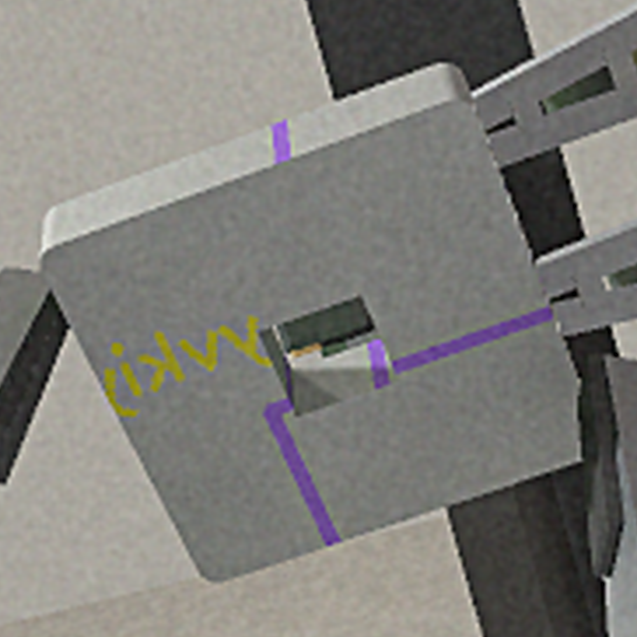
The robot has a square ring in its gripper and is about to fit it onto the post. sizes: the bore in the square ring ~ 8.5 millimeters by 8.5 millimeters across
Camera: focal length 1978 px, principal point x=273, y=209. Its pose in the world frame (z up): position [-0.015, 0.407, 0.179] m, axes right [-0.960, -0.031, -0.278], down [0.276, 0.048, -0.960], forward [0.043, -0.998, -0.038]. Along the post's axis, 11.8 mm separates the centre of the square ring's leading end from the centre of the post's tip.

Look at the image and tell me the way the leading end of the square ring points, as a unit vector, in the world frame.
[-0.05, -0.90, 0.44]
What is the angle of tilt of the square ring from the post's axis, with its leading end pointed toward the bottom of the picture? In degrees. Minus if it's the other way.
-28
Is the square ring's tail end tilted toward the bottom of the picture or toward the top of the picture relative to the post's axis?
Down
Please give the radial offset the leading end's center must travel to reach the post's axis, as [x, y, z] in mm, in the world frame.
[1.4, -0.1, 0.7]
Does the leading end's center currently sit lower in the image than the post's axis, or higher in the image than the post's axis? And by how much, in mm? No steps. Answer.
0 mm
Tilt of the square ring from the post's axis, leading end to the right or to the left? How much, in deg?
Left, 6°
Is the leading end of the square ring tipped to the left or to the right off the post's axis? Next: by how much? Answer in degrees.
Left, 6°
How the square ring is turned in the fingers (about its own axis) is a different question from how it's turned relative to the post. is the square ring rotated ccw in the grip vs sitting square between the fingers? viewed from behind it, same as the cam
yes
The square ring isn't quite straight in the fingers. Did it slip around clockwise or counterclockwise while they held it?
It slipped around counterclockwise, 28 degrees.
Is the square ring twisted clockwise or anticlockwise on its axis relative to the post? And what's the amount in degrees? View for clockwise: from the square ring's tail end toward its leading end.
Anticlockwise, 1°
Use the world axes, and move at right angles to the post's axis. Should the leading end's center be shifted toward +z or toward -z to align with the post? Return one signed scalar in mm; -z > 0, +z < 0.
-1
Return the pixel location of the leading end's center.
x=322, y=311
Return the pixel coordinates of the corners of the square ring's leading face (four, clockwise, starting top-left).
x=37, y=210, x=456, y=54, x=588, y=405, x=205, y=536
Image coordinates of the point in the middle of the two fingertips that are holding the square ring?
x=325, y=340
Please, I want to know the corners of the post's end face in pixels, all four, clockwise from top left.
x=267, y=279, x=331, y=255, x=355, y=320, x=290, y=343
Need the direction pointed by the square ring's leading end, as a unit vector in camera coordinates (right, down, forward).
[-0.05, -0.48, 0.88]
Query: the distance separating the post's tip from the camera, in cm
17.1 cm
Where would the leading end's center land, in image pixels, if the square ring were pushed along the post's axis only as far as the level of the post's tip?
x=328, y=302
